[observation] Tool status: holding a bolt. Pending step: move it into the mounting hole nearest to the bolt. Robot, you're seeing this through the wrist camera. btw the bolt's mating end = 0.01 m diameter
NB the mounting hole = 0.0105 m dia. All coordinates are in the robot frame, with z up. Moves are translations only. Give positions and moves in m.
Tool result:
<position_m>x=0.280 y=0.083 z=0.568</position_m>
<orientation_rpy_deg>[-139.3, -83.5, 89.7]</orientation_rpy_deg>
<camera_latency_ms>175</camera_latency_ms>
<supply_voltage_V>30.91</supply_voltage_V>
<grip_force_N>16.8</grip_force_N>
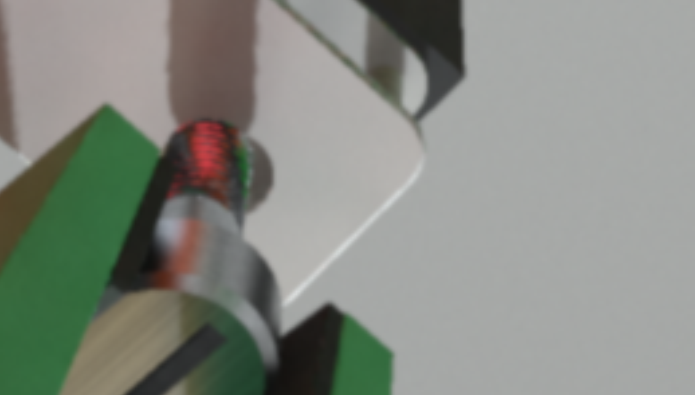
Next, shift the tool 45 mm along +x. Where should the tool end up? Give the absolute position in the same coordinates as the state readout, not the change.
x=0.325 y=0.083 z=0.568

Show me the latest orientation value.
[-139.3, -83.5, 89.7]
